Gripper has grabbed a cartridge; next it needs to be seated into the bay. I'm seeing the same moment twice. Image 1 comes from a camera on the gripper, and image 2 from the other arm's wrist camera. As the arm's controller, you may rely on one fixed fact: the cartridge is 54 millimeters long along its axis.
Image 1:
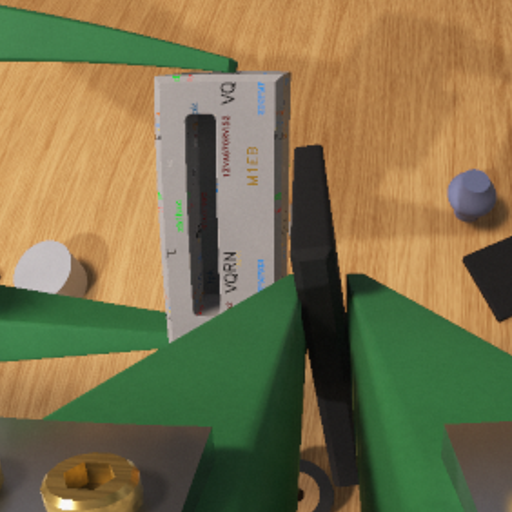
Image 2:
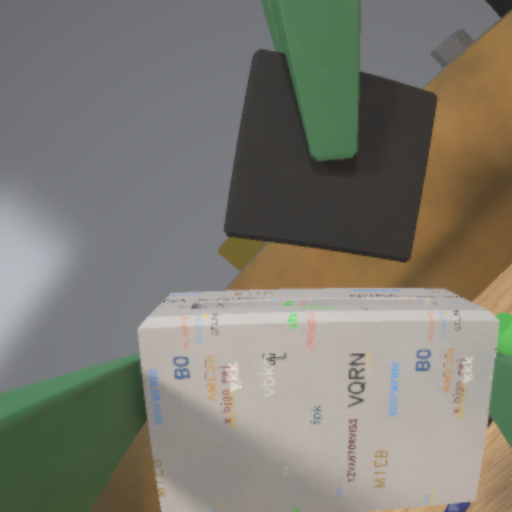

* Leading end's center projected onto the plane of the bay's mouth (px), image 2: (319,281)
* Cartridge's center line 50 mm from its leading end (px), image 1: (332,376)
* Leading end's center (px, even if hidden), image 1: (323,248)

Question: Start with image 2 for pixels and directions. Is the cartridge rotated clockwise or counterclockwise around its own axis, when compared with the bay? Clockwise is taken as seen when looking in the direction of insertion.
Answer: Counterclockwise

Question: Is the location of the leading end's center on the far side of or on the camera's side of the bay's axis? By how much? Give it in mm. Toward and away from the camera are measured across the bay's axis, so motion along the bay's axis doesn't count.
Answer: Far side, 33 mm

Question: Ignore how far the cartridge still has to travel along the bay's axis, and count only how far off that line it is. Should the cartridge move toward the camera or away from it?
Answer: toward
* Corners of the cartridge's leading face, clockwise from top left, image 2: (226,236), (399,261), (405,263), (228,237)
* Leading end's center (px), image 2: (319,248)

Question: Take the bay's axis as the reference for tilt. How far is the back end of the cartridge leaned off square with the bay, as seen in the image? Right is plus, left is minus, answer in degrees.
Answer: 9°

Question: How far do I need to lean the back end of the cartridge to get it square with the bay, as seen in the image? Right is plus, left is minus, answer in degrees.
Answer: -9°
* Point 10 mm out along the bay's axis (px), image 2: (317,258)
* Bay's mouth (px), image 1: (202,220)

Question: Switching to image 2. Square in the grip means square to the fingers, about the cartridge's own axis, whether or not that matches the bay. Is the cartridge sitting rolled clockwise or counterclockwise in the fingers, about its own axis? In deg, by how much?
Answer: Counterclockwise, 7°
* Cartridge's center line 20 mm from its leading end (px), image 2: (330,181)

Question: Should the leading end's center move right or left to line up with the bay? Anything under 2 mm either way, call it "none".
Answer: none
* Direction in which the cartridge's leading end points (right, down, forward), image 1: [-0.05, -0.54, 0.84]
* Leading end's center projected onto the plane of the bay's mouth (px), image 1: (322,237)
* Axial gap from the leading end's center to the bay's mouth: 10 mm
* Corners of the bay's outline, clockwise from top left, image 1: (185,114), (215,114), (221,317), (193,316)
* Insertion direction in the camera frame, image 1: [-0.03, -0.40, 0.91]

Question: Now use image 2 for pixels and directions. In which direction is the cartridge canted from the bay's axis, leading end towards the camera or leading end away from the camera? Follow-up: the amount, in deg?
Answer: Towards, 2°
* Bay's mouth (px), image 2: (317,301)

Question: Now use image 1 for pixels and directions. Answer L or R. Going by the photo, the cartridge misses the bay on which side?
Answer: R

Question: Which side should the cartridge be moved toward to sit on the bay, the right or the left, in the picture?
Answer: left

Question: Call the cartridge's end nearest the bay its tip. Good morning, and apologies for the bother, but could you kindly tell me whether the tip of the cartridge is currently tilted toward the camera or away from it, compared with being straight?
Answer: Toward

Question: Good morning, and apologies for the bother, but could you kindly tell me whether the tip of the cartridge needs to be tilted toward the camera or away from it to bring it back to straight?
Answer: Away

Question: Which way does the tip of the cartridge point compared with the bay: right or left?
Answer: Left
